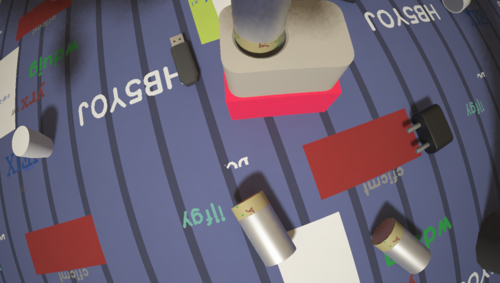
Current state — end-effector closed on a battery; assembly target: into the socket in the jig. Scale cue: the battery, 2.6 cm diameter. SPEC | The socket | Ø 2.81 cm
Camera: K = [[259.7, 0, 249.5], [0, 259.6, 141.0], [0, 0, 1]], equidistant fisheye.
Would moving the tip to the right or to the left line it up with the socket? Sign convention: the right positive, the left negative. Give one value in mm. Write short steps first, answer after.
Tip at [258, 32], socket at [260, 34]
Gap along the axis ≈ 2.7 mm
Pushed straight in, it lands at [258, 34]
Its miss has a component of 1.9 px to the left
Scale that way ≈ 1.87 px/mm
Offset = 1.9 / 1.87 = 1.0 mm
So: 1.0
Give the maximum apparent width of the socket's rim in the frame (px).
52
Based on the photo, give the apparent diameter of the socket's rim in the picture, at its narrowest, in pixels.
42
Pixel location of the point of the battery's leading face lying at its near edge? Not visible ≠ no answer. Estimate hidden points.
[257, 53]
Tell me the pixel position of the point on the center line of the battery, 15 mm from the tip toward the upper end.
[259, 15]
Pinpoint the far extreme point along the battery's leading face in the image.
[259, 12]
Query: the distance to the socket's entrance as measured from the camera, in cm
14.3 cm
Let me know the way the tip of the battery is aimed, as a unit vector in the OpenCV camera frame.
[0.00, 0.14, 0.99]
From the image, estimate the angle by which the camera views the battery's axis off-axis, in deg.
32
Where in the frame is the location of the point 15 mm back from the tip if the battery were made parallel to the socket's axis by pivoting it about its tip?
[259, 15]
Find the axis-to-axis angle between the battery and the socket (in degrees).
3
